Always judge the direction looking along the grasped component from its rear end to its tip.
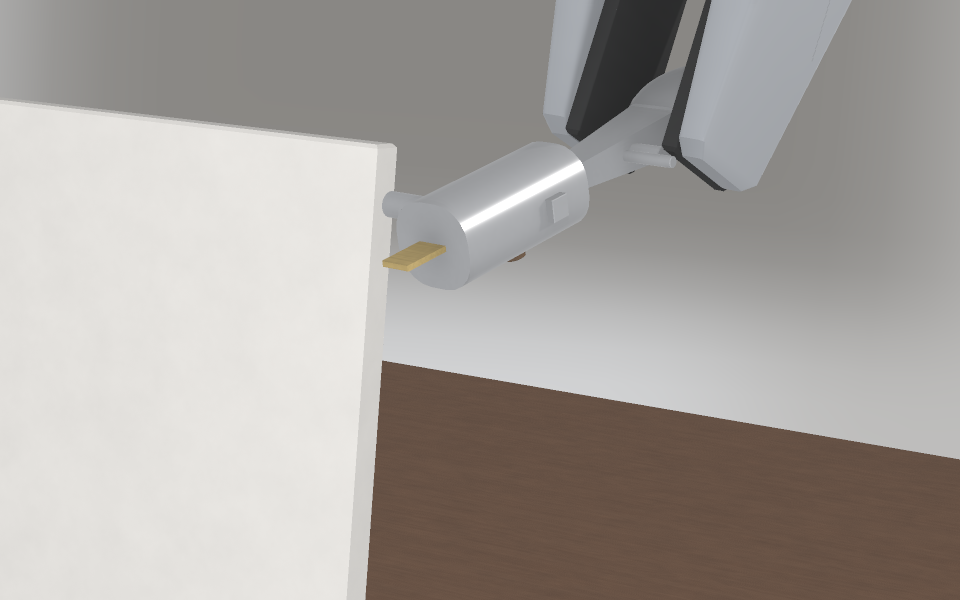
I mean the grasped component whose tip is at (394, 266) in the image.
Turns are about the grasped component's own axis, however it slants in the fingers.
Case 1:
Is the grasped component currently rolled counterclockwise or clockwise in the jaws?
Clockwise
